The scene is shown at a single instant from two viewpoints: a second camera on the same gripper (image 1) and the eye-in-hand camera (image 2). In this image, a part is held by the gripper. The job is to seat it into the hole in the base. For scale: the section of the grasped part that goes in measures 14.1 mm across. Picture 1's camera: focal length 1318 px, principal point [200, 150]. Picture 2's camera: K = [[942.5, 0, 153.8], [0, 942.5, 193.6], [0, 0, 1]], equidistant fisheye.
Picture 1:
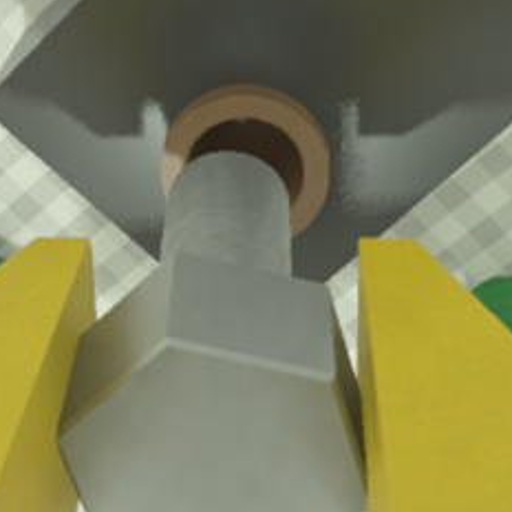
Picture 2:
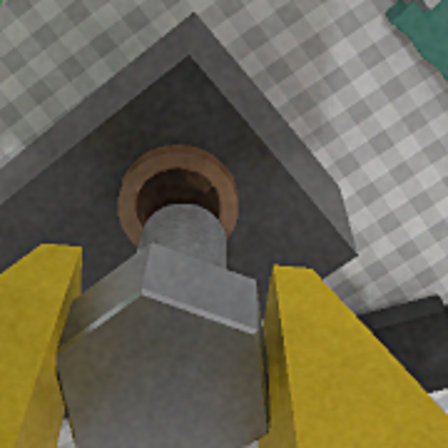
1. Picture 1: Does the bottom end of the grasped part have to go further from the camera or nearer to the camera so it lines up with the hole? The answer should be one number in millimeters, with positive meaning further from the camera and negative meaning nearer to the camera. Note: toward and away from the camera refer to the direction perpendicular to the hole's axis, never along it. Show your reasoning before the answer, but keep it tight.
Picture 1: tip at [228, 205], hole at [244, 174]
Picture 2: tip at [183, 243], hole at [177, 208]
Let g be the gap along the axis, d the offset away from picture 1's camera, and s the offset to the right in picture 1
s ≈ -1.6 mm
In picture 1 it looks 3.7 mm out along the axis: 0.41 g + 0.91 d + 0.01 s = 3.7
In picture 2 it looks 5.6 mm out along the axis: 0.43 g - 0.9 d - 0.09 s = 5.6
Solving: g = 10.9 mm, d = -0.8 mm
Answer: 0.8
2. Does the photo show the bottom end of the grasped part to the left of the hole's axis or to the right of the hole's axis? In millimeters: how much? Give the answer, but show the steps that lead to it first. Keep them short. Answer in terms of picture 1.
Tip at [228, 205], hole at [244, 174]
Gap along the axis ≈ 10.9 mm
Pushed straight in, it lands at [232, 167]
Its miss has a component of 13.1 px to the left
Scale that way ≈ 8.11 px/mm
Offset = 13.1 / 8.11 = 1.6 mm
Answer: Left, 1.6 mm
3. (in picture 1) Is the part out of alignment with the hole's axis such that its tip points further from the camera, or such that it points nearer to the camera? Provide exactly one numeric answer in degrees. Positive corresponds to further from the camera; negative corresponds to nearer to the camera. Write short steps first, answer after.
If it were straight, the part would be seen about 26° from end-on
It's seen about 30° from end-on
Its back end leans 30 - 26 = 4° further from the camera, so its tip points nearer to the camera
Answer: -4
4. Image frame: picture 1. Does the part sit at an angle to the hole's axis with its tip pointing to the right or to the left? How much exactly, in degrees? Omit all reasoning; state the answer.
Left, 2 deg
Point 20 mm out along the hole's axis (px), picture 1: [238, 249]
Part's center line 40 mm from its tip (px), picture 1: [217, 430]
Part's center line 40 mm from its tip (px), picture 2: [166, 371]
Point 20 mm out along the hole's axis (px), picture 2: [172, 264]
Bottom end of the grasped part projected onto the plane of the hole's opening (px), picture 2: [186, 214]
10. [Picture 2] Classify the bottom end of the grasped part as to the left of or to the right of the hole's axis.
Right
